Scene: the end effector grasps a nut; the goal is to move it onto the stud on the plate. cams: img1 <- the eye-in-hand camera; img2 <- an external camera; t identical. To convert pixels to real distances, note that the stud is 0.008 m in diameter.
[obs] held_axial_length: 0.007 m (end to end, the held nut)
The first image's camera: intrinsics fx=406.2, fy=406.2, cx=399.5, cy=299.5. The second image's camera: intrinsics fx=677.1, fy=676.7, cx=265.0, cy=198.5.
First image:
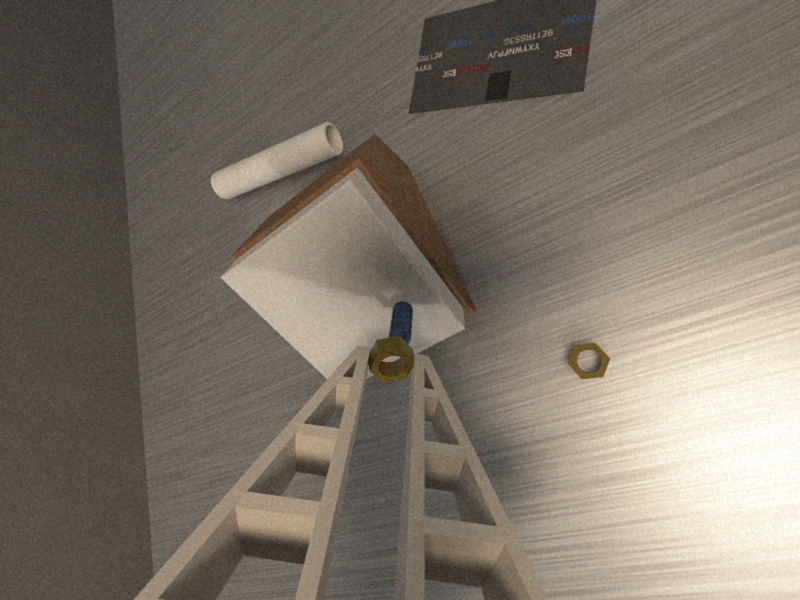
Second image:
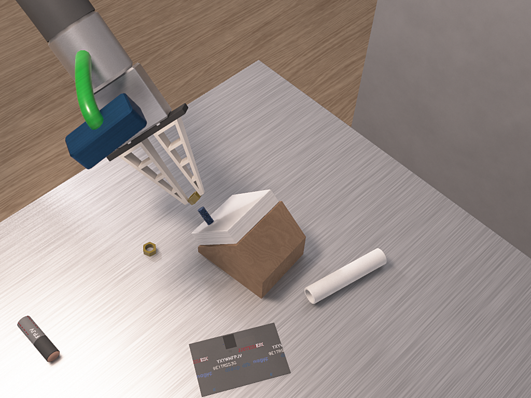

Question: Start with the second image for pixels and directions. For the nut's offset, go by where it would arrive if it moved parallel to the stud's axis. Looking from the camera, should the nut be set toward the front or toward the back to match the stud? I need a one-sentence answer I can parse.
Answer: It should be set toward the back.

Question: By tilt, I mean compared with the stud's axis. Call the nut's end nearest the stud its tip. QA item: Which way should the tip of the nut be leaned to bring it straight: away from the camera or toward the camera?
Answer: The tip should be leaned 5.0° away from the camera.

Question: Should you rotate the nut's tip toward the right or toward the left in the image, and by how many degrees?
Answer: Toward the left, 11.6°

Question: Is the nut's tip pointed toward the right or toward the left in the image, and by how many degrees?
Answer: Toward the right, 11.6°

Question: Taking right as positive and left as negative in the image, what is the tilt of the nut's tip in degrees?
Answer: 11.6°

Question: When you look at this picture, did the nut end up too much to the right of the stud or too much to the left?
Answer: right
